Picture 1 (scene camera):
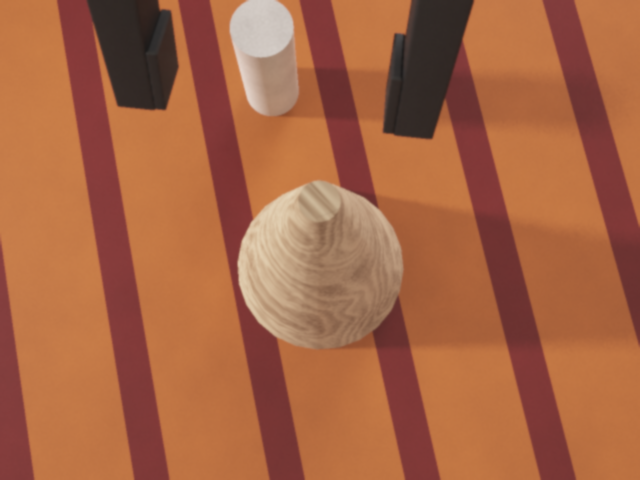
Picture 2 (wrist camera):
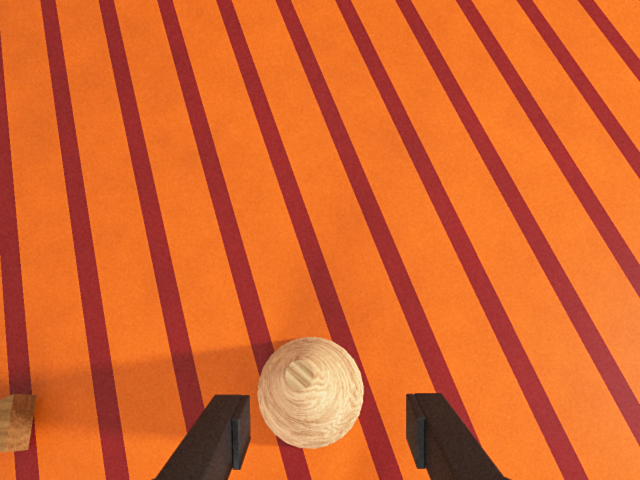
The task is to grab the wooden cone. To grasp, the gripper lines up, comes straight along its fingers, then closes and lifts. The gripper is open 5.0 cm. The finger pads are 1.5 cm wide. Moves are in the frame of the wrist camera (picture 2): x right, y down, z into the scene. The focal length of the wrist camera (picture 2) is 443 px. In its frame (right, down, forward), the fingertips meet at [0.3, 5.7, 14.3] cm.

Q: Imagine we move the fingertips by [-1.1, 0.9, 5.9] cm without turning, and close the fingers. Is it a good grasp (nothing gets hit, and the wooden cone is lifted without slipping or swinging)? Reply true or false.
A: true

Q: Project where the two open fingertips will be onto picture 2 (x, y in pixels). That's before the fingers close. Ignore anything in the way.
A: [246, 384] and [355, 383]
